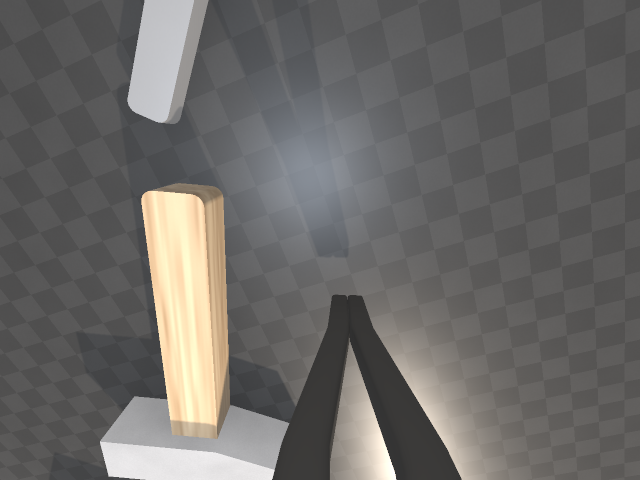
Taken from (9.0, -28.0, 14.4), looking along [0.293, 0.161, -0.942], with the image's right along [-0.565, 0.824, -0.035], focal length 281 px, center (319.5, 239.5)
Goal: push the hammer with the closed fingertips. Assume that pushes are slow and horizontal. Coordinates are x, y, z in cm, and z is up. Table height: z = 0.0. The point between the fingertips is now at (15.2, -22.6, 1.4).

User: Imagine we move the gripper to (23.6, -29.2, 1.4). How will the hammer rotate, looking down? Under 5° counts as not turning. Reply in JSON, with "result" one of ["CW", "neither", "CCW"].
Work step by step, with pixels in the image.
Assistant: The push goes from (346, 303) to (167, 348).
In the image, it goes mostly left.
The center of mass is at (195, 433).
The push's line passes above the center of mass.
Pushing left, above the center of mass, turns it counterclockwise.
Answer: {"result": "CCW"}

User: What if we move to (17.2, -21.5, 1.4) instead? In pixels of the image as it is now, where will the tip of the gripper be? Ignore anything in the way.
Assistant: (340, 338)

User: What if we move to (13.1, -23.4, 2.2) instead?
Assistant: (359, 273)

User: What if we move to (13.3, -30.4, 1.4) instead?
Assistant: (233, 190)
